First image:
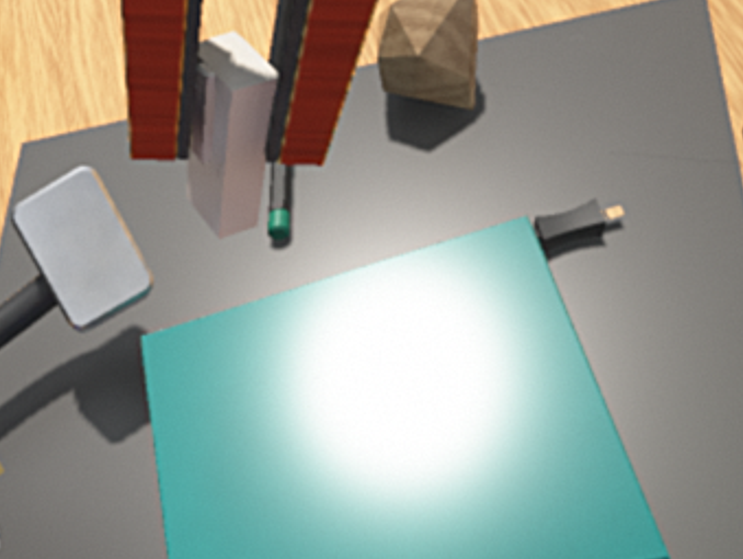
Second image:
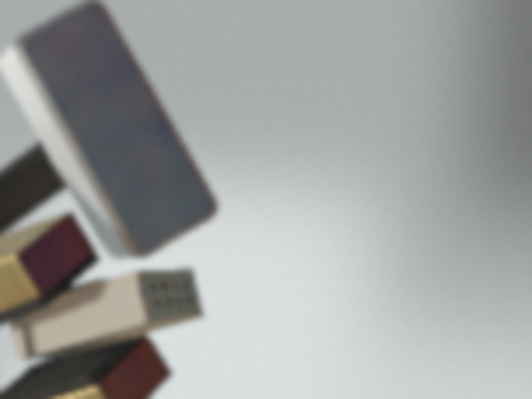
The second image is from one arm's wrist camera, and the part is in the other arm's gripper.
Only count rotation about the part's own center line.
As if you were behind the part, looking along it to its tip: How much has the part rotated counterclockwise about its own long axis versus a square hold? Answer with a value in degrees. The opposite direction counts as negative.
26
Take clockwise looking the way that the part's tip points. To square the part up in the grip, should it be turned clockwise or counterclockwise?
Clockwise
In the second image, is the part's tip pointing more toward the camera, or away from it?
Toward
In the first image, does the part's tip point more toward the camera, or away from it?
Away
